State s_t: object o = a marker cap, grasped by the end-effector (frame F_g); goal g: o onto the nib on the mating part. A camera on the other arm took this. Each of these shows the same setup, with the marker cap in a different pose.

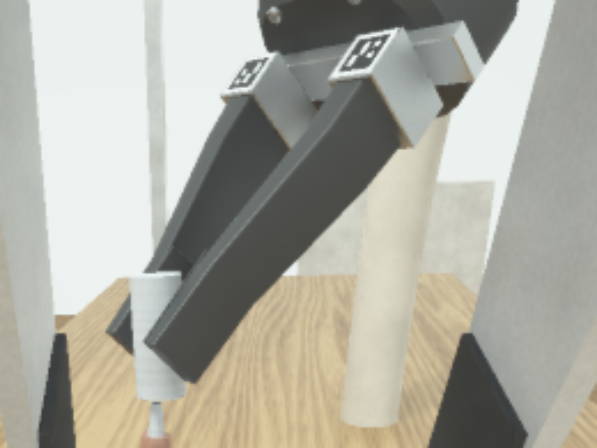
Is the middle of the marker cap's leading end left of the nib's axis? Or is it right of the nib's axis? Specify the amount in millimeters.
1.6 mm right

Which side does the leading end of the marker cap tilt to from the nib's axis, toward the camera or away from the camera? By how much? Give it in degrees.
1.2 deg toward

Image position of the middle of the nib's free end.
(156, 402)

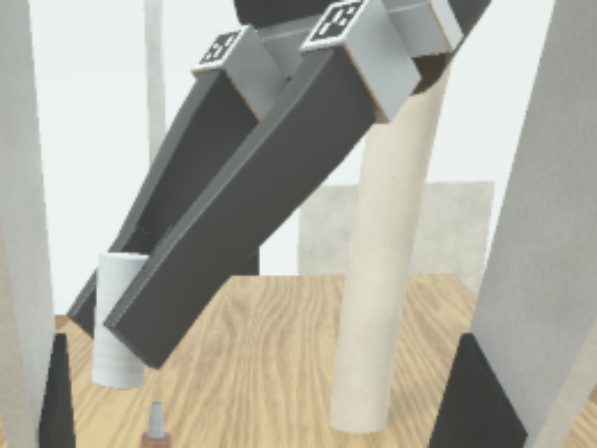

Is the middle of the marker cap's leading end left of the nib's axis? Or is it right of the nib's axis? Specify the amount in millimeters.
11.9 mm left

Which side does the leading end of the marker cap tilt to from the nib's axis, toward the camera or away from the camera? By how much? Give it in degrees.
0.9 deg away

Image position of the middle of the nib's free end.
(156, 402)
